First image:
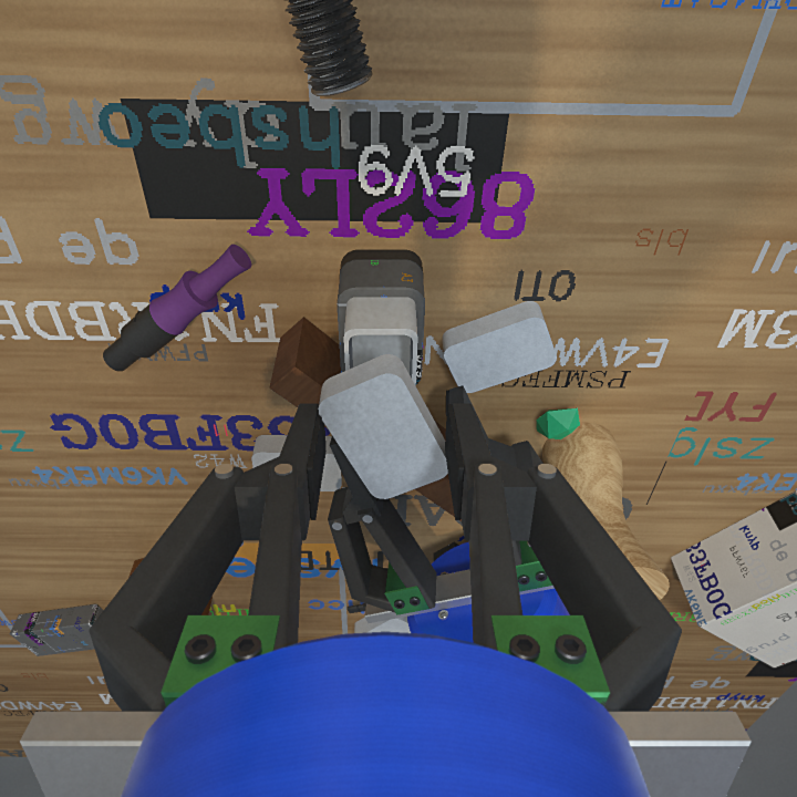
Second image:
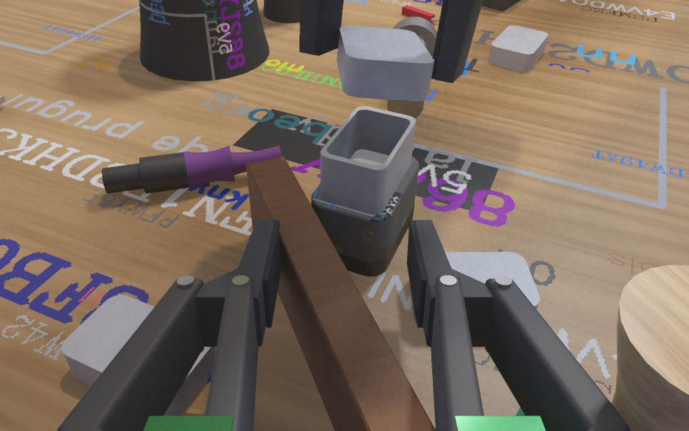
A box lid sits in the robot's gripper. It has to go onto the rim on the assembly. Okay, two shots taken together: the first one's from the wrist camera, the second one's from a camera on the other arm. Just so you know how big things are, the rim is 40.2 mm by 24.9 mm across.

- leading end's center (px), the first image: (385, 418)
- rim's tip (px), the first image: (381, 375)
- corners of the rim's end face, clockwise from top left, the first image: (343, 328), (418, 328), (414, 417), (348, 417)
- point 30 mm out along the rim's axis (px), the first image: (380, 435)
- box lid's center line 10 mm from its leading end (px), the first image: (385, 436)
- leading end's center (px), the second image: (379, 78)
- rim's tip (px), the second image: (370, 135)
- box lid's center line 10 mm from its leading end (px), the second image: (382, 49)
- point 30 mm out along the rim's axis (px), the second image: (375, 58)
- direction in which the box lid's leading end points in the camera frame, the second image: [-0.09, 0.86, 0.51]
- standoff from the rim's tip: 0.0229 m
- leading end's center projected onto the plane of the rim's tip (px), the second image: (375, 135)
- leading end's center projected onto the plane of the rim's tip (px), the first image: (385, 373)
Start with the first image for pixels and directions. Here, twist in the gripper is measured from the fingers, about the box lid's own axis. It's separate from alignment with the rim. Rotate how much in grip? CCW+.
-26.1°
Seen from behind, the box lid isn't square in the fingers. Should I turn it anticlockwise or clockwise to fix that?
clockwise
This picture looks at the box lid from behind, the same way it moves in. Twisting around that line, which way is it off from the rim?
Counterclockwise.
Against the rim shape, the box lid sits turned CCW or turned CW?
CCW
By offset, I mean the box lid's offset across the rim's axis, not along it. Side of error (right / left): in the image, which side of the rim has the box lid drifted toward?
Right
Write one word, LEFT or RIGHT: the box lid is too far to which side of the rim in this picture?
RIGHT
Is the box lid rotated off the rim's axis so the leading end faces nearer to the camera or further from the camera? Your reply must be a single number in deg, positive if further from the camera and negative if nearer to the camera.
9.4
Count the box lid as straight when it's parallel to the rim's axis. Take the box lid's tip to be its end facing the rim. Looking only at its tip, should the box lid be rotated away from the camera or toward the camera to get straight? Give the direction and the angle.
Toward the camera, 9.4°
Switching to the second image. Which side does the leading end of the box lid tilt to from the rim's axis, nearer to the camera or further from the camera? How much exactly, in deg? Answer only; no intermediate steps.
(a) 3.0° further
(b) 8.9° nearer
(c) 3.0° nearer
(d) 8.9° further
b
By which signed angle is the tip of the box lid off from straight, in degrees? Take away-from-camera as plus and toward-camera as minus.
-8.9°
